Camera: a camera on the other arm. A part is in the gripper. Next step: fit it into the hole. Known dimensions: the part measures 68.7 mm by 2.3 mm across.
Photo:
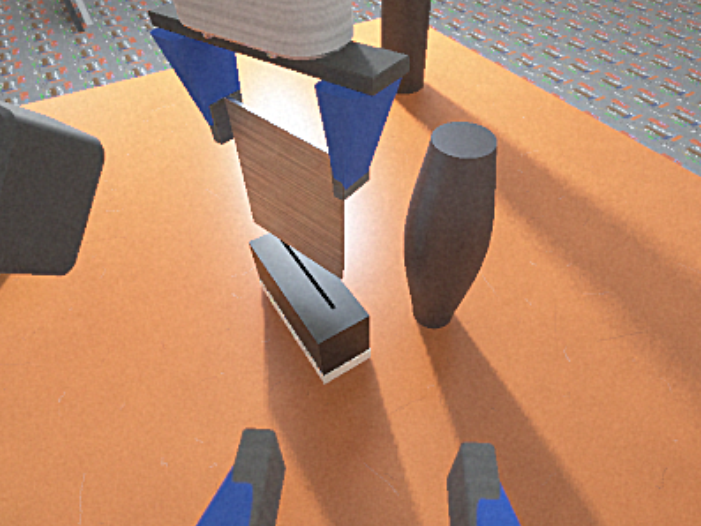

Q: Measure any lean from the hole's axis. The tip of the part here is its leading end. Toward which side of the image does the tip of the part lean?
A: Left
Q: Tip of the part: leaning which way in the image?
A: Left
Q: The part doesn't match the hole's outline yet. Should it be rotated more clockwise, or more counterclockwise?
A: It should be rotated more clockwise.
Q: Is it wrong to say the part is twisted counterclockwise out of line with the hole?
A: No
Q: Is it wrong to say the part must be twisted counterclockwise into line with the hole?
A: Yes
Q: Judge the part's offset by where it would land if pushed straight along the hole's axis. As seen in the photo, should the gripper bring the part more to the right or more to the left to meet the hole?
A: It should bring it more to the right.
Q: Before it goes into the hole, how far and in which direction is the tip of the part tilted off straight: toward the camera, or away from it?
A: 5.1° away from the camera
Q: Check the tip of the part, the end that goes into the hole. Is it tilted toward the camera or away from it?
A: Away from it
